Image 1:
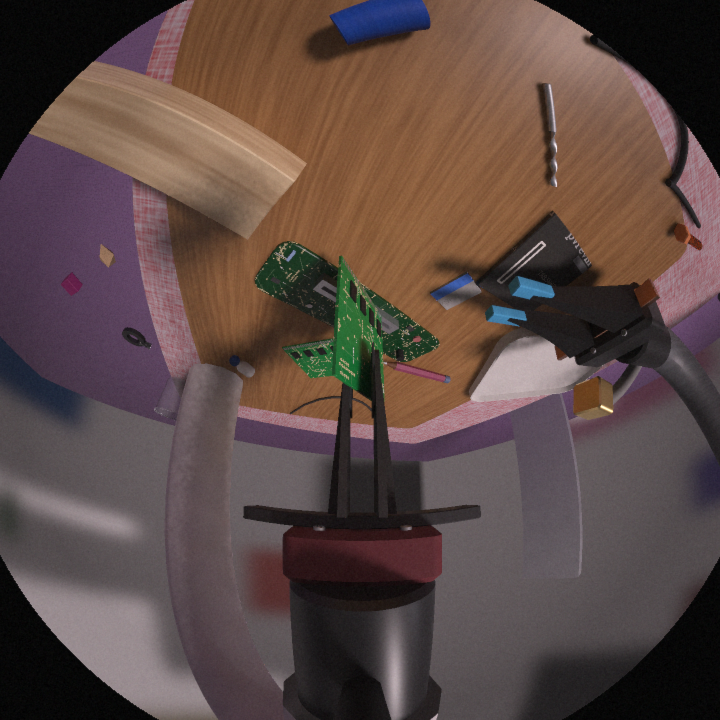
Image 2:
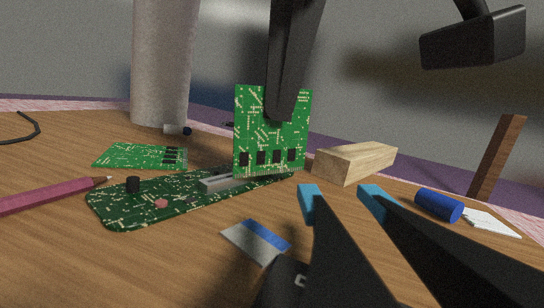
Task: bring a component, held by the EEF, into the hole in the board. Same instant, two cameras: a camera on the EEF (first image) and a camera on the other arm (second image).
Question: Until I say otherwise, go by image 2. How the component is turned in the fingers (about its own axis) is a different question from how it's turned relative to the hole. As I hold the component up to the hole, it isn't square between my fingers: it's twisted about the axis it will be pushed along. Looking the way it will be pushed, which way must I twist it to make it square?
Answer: Clockwise
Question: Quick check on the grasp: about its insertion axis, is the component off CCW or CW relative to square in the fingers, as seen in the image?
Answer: CCW
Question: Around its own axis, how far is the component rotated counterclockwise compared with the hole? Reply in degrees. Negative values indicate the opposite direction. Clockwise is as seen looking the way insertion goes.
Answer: -24
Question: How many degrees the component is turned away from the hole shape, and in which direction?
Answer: 24° clockwise
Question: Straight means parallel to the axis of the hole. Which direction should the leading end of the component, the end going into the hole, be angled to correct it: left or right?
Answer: left
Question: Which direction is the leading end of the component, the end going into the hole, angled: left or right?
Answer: right
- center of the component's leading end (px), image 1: [363, 289]
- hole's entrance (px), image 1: [360, 309]
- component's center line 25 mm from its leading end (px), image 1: [363, 322]
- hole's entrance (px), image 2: [241, 173]
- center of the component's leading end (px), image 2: [270, 174]
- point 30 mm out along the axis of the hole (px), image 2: [246, 138]
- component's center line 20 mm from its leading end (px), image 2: [272, 150]
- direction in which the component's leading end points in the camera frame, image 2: [-0.07, 0.96, 0.28]
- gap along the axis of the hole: 3.9 mm
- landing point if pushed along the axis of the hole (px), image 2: [269, 178]
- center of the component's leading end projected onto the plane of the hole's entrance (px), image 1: [363, 285]
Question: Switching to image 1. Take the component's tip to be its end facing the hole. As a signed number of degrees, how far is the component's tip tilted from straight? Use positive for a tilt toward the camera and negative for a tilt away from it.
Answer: +6°
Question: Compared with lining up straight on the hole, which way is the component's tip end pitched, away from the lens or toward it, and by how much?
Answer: Toward the lens, 6°
